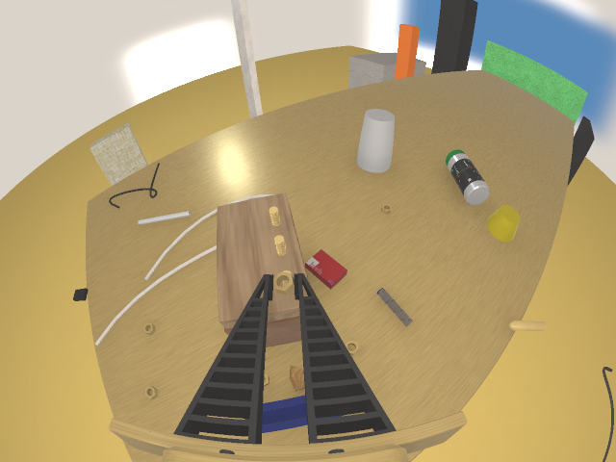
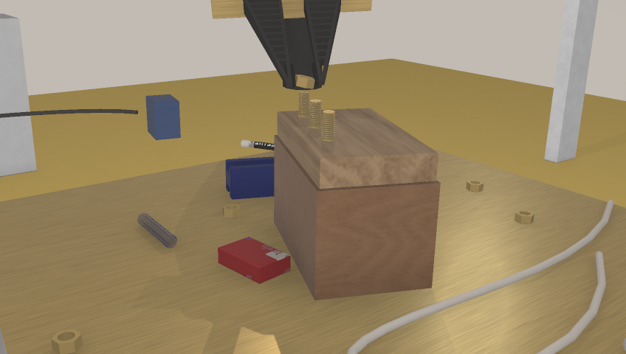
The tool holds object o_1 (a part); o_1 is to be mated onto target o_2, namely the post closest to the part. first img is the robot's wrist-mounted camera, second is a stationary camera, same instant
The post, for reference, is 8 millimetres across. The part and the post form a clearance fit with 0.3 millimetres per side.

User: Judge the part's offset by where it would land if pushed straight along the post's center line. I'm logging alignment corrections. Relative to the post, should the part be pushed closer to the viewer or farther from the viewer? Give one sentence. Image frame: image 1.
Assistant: It should be pushed farther from the viewer.
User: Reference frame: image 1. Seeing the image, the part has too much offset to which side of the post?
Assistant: The left
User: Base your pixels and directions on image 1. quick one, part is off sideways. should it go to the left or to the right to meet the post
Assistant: to the right
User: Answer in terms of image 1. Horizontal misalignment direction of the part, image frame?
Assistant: left
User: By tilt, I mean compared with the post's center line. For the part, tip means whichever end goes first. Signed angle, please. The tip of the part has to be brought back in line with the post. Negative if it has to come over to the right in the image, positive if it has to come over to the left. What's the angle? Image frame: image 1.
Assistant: 11°
